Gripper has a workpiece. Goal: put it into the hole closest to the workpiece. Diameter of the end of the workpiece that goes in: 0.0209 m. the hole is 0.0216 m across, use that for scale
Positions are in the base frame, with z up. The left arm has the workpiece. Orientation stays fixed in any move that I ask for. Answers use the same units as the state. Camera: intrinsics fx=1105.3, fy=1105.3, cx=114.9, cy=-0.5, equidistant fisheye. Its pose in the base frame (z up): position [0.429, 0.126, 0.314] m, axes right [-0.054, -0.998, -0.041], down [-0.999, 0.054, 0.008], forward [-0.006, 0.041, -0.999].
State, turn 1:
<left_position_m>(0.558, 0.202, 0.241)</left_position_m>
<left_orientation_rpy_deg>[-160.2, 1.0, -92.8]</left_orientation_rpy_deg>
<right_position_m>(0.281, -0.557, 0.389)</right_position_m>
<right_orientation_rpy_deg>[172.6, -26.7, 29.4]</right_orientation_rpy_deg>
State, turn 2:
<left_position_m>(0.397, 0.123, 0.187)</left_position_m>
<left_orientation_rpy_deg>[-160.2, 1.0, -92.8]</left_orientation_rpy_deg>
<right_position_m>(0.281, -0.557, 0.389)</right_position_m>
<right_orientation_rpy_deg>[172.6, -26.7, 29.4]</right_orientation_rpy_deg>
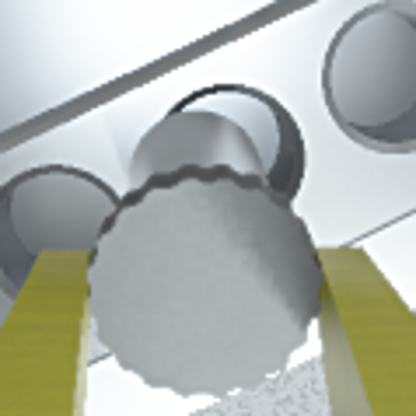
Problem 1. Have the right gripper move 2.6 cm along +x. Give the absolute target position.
(0.307, -0.557, 0.389)
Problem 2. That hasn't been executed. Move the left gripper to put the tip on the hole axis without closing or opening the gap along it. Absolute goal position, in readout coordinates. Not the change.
(0.399, 0.118, 0.187)
